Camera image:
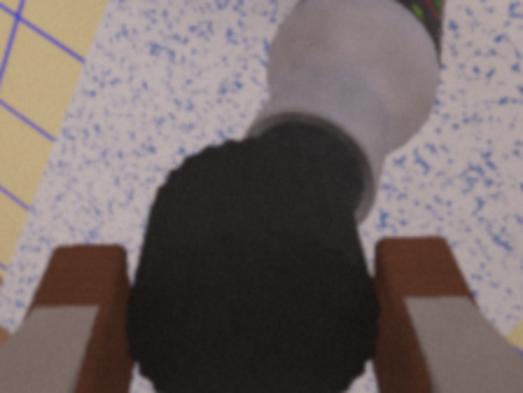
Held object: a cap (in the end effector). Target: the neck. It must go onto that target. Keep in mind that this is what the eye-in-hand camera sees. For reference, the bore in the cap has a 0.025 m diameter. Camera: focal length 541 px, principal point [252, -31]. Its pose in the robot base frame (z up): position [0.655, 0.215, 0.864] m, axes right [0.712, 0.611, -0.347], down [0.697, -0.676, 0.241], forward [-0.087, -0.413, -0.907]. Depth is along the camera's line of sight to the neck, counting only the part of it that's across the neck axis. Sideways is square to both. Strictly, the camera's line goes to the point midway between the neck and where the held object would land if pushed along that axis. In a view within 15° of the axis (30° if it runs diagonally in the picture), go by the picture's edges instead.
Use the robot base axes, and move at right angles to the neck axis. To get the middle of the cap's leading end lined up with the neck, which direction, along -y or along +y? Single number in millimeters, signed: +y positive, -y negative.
4
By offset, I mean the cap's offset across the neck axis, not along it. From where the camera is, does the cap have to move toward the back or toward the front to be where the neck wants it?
front
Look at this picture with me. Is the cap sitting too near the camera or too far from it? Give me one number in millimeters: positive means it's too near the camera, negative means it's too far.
-3 mm
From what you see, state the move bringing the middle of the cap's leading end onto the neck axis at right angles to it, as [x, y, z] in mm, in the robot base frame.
[2.8, 4.0, 0.0]
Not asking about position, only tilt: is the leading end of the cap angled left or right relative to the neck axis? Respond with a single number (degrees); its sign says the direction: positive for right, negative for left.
-20
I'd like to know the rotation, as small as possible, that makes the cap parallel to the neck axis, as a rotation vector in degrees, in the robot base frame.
[13, -17, 0]
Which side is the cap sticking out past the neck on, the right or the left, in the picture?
left
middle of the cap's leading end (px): [251, 225]
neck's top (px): [303, 175]
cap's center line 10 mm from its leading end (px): [252, 282]
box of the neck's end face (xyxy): [239, 112, 374, 236]
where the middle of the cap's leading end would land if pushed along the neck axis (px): [276, 176]
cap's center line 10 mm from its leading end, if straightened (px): [224, 276]
